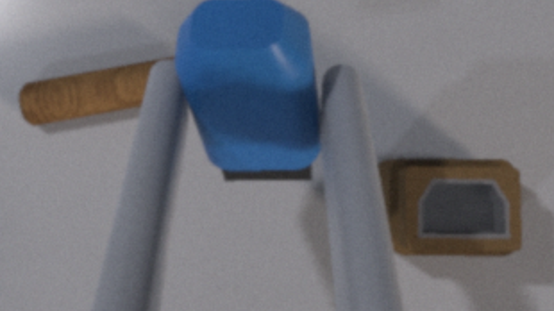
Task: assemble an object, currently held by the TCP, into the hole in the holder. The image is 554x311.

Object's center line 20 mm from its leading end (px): (256, 106)
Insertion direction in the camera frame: [-0.01, 0.13, 0.99]
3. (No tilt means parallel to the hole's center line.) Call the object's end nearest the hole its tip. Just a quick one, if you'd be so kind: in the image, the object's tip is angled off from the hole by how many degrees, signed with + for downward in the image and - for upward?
+27°
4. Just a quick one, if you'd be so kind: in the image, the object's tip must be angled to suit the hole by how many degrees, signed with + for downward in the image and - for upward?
-27°
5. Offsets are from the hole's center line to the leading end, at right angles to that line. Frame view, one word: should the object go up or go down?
down
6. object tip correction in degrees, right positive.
-7
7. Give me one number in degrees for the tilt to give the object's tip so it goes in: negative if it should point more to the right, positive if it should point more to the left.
+7°
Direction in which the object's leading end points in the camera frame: [0.11, 0.56, 0.82]
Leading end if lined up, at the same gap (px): (481, 211)
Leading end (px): (269, 158)
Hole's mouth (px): (463, 208)
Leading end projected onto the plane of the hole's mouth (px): (268, 159)
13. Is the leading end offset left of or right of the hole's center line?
Left
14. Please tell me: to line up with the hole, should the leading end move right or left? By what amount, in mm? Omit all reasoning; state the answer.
41.3 mm right
